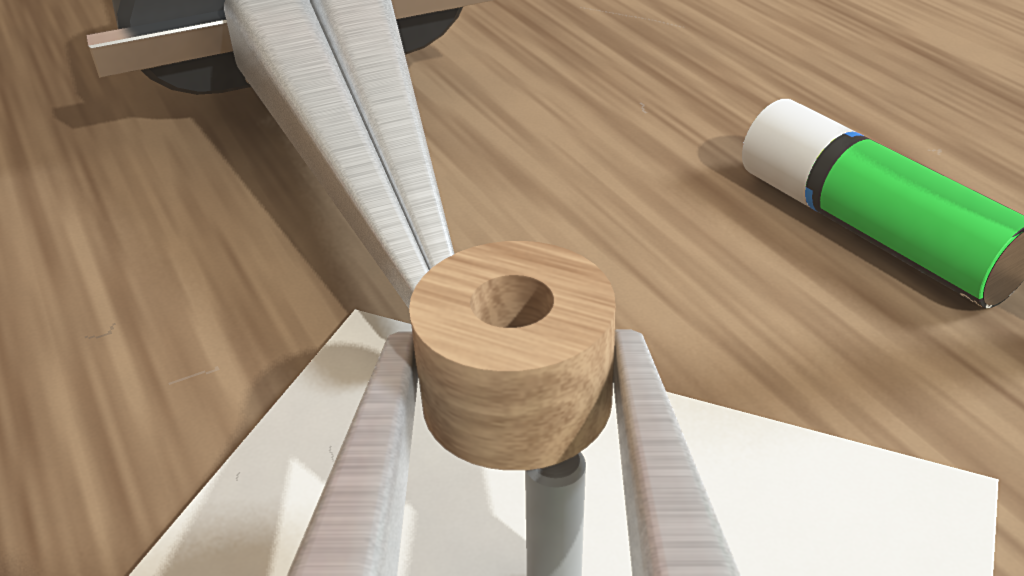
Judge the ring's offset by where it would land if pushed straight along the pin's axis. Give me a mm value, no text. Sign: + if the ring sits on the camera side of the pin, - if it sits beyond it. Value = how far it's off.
-9.2
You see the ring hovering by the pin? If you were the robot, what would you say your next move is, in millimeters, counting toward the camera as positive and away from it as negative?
+9.2 mm
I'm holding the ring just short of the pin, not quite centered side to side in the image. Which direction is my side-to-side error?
Leftward.
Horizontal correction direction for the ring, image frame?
right
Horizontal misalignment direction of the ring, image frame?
left
